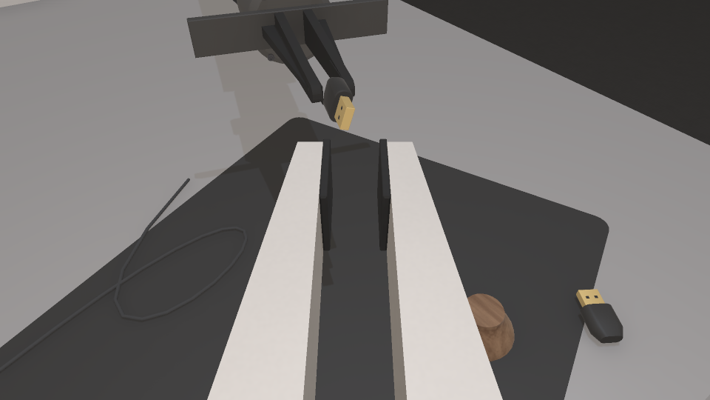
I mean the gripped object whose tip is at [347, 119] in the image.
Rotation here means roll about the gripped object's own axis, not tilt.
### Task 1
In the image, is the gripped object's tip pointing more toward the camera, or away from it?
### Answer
Toward
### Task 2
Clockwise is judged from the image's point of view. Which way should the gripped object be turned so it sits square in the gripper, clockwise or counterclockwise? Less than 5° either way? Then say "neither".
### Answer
Counterclockwise
